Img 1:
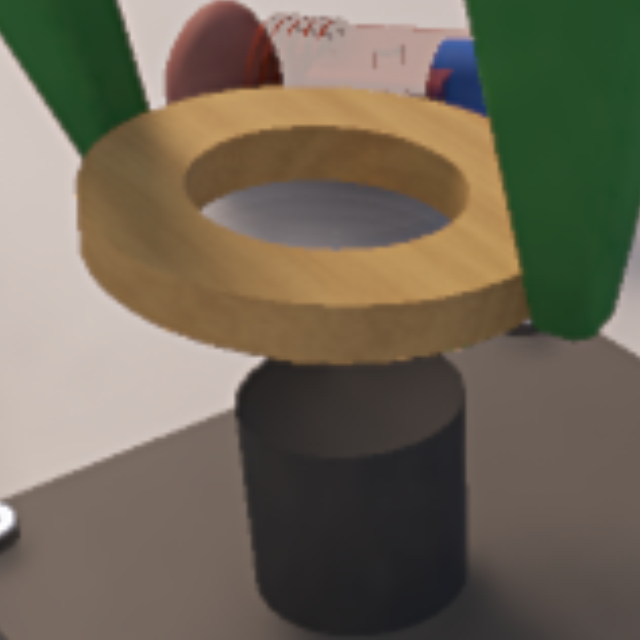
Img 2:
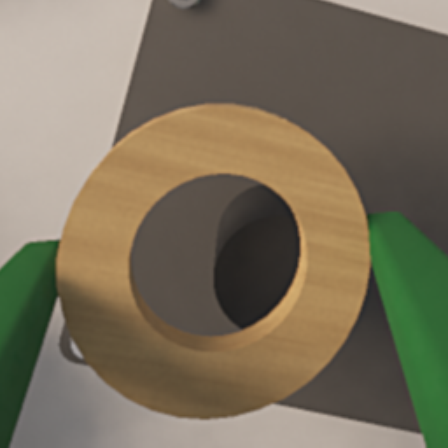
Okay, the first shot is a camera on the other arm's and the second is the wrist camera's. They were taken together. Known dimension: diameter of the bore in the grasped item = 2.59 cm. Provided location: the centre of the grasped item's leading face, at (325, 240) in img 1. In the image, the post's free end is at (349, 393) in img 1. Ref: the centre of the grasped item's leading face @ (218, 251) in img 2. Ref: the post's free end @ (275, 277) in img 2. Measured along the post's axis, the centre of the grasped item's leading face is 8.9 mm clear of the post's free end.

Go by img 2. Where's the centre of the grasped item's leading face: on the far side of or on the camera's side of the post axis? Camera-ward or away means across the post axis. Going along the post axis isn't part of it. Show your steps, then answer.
Img 2: leading end at (218, 251), post at (275, 277)
Img 1: leading end at (325, 240), post at (349, 393)
Let g be the gap along the axis, d the offset away from img 2's camera, and s the offset to the right in img 2
s ≈ -9.1 mm
In img 2 it looks -5.1 mm out along the axis: 0.39 g + 0.92 d + 0.09 s = -5.1
In img 1 it looks 14.0 mm out along the axis: 0.86 g - 0.39 d - 0.34 s = 14.0
Solving: g = 8.9 mm, d = -8.4 mm
Answer: camera's side

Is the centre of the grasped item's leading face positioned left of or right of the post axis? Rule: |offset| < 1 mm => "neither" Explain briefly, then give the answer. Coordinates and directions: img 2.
Leading end at (218, 251), post at (275, 277)
Gap along the axis ≈ 8.9 mm
Pushed straight on, it lands at (219, 231)
Its miss has a component of 54.7 px left
Scale that way ≈ 6.04 px/mm
Offset = 54.7 / 6.04 = 9.1 mm
Answer: left

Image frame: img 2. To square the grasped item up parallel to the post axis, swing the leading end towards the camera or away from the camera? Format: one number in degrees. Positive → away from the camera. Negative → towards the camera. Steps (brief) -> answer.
Leading end at (218, 251)
10 mm back along its center line: (221, 272)
If it were straight, that would be at (215, 278)
The difference has a component of 5.0 px towards the camera
At about 7.03 px/mm, that's 5.0 / 7.03 = 0.7 mm
Its tail end leans asin(0.7 / 10) = 4° that way, so its leading end points away from the camera
Answer: -4
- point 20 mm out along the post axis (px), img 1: (334, 182)
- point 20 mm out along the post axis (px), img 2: (283, 336)
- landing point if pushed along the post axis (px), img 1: (332, 326)
